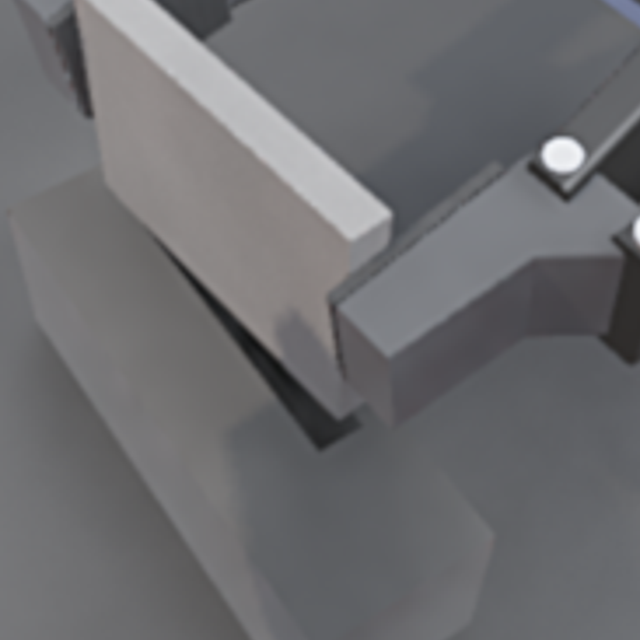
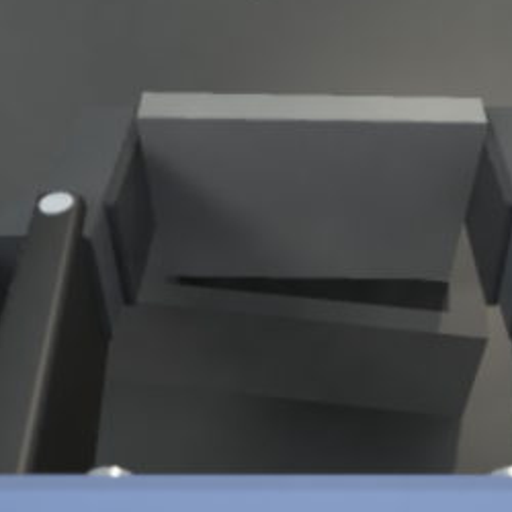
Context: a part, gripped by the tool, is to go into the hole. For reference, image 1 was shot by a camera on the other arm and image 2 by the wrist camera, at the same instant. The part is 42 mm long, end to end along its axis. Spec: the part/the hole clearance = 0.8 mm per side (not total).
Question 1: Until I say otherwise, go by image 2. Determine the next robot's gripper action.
Turn the part 6 degrees clockwise, as seen from its tail end. Then guide it straight in.
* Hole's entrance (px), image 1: (234, 303)
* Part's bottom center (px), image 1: (232, 285)
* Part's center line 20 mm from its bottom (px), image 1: (227, 201)
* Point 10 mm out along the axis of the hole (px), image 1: (232, 264)
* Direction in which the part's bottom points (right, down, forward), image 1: [-0.03, 0.58, 0.82]
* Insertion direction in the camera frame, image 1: [-0.03, 0.58, 0.82]
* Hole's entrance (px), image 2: (307, 282)
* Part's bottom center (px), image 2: (307, 265)
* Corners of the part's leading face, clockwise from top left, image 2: (169, 251), (445, 255), (449, 279), (164, 276)
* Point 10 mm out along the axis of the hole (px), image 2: (308, 251)
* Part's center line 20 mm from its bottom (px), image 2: (309, 197)
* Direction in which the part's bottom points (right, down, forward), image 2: [-0.02, 0.71, 0.70]
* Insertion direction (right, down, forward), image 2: [-0.02, 0.71, 0.70]
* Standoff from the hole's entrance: 5 mm
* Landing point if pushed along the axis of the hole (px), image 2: (307, 281)
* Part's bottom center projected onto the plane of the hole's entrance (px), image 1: (233, 304)
